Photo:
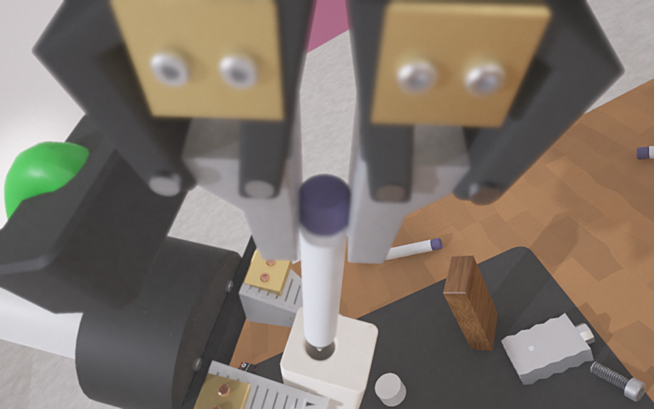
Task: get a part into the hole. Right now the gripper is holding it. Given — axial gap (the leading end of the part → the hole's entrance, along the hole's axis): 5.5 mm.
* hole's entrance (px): (320, 344)
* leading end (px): (319, 349)
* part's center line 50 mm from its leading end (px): (321, 288)
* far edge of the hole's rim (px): (320, 329)
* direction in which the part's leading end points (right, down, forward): [-0.02, 0.59, 0.81]
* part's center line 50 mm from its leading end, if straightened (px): (321, 288)
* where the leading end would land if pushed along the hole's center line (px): (319, 354)

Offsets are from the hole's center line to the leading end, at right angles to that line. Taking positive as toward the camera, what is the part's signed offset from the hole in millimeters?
+3.7 mm

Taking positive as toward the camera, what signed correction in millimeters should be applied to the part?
-3.7 mm

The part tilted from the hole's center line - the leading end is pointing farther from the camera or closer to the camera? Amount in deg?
0 degrees
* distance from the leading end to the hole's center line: 3.7 mm
